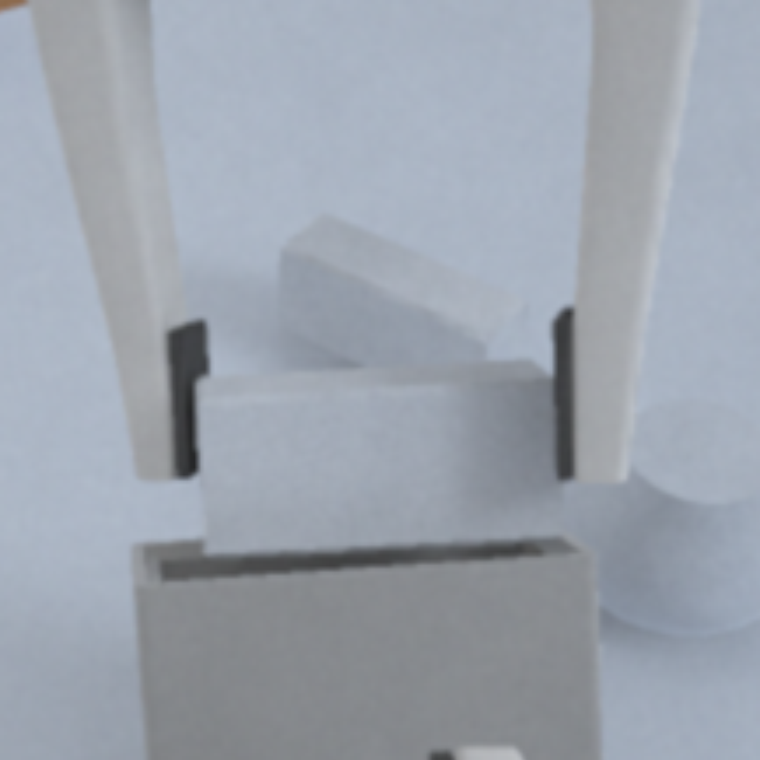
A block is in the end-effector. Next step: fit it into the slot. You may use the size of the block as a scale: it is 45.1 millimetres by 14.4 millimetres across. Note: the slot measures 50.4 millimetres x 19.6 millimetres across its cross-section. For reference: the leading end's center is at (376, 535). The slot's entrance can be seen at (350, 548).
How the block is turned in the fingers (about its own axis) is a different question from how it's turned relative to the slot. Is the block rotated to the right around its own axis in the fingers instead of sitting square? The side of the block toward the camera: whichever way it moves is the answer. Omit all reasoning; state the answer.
yes
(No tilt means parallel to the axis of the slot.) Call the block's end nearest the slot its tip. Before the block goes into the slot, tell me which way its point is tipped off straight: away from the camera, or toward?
Away
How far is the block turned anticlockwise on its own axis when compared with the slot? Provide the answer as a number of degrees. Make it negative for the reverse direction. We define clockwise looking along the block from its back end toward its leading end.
-1
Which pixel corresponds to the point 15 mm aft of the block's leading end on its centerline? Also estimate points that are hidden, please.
(373, 424)
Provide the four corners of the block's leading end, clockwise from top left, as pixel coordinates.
(210, 530), (530, 513), (553, 541), (213, 559)
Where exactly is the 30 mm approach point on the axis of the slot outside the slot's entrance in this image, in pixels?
(338, 321)
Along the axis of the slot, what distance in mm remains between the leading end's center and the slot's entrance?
1.5 mm
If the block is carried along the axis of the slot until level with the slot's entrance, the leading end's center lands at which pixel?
(376, 547)
